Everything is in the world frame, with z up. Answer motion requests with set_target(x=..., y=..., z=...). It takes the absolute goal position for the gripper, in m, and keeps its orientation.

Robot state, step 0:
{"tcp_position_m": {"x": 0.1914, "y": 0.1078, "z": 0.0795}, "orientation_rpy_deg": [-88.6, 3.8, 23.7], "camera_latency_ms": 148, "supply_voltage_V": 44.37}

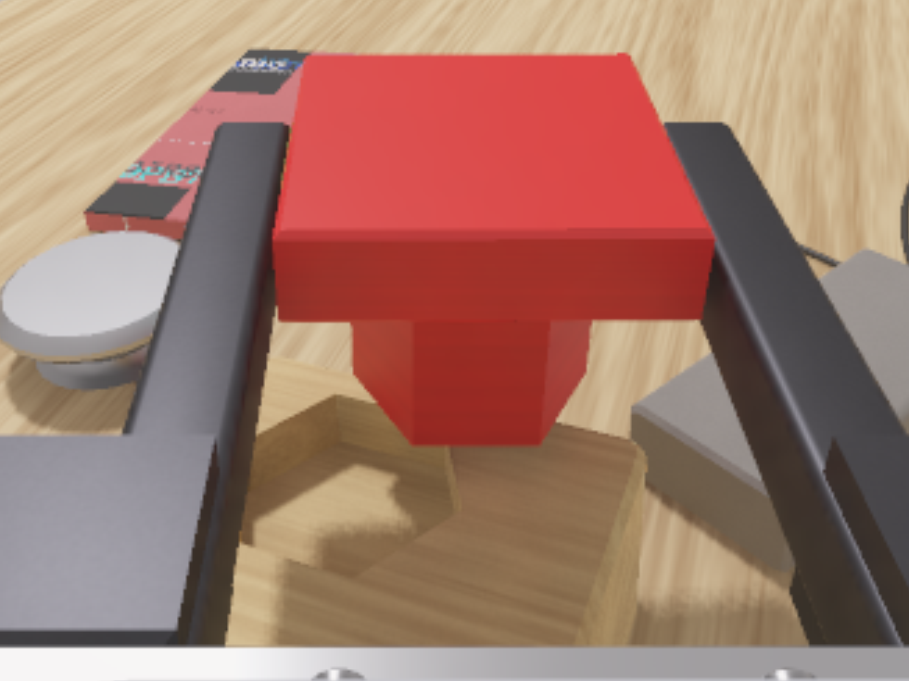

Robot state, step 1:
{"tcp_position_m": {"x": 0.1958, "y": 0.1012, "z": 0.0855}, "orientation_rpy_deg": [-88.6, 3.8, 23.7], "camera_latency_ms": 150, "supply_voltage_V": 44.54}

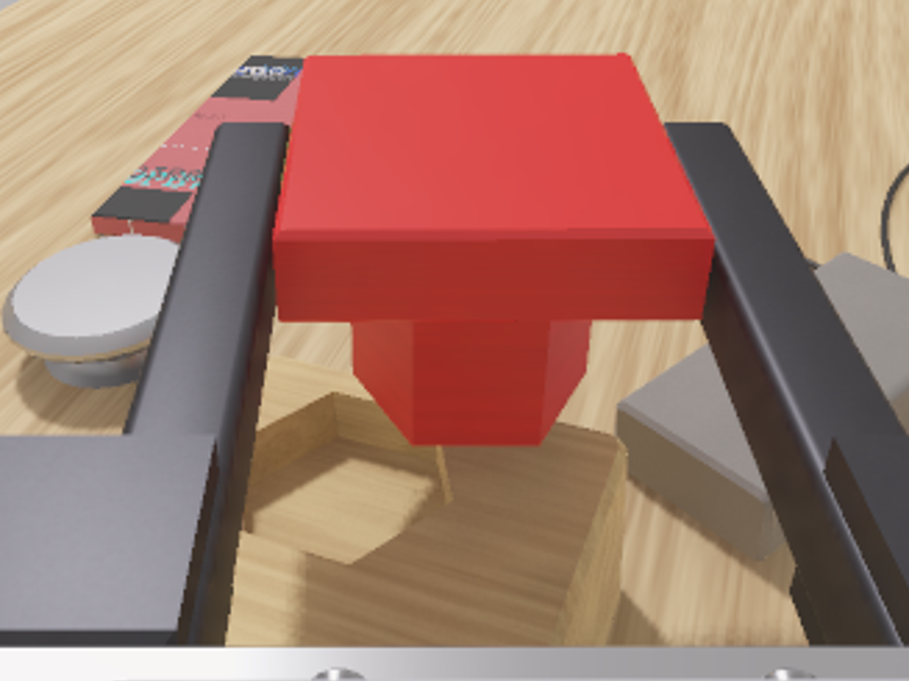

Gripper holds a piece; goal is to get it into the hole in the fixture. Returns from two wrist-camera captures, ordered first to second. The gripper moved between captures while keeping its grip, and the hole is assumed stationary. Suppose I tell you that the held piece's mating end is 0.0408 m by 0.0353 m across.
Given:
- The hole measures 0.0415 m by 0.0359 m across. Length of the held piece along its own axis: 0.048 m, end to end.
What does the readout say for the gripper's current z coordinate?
0.0855 m
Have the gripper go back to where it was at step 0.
set_target(x=0.1914, y=0.1078, z=0.0795)
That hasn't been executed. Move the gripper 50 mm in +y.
set_target(x=0.1958, y=0.1512, z=0.0855)
